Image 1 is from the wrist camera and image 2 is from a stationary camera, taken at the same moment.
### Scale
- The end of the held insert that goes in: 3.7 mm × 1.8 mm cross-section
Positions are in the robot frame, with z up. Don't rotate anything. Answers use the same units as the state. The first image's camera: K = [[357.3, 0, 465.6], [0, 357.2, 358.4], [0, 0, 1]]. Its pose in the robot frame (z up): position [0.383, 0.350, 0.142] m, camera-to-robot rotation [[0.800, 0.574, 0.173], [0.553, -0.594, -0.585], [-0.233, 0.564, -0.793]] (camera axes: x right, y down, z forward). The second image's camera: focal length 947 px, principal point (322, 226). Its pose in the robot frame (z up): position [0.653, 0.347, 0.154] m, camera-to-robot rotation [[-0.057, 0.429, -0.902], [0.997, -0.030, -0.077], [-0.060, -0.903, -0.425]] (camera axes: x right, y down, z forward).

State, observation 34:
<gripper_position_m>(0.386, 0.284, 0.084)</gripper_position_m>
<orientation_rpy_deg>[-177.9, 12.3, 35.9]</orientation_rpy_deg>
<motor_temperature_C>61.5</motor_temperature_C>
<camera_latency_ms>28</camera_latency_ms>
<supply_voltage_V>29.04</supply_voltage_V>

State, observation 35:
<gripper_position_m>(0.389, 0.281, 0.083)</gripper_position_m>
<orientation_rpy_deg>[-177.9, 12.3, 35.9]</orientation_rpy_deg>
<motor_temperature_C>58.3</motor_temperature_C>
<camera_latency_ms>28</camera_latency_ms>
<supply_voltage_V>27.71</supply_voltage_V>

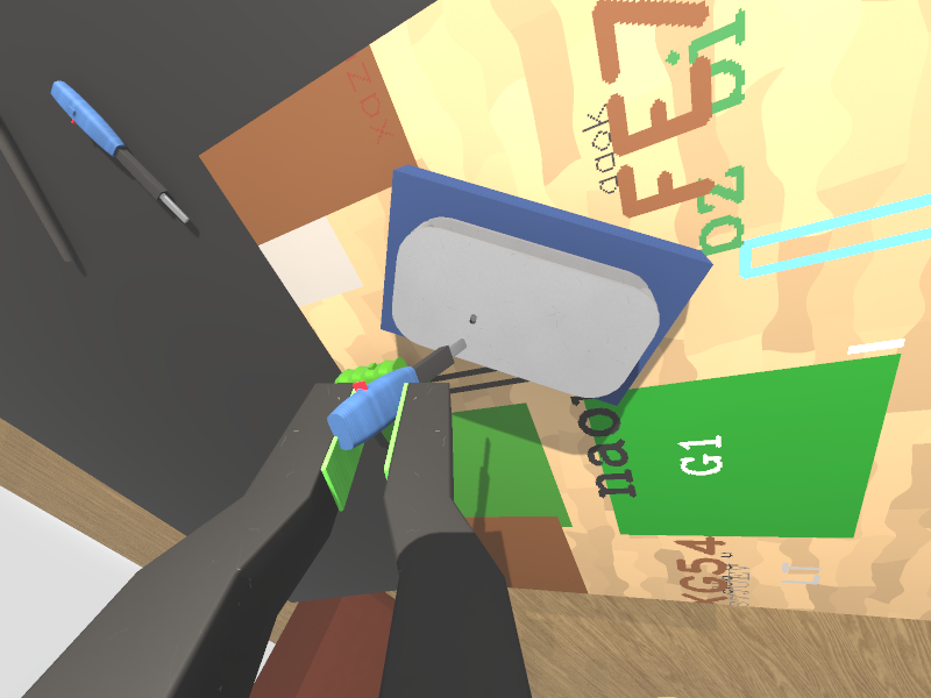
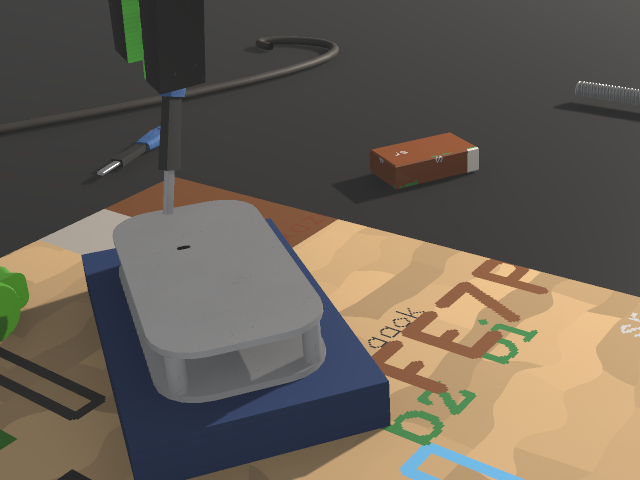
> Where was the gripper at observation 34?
(0.386, 0.284, 0.084)
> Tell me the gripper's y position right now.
0.281 m
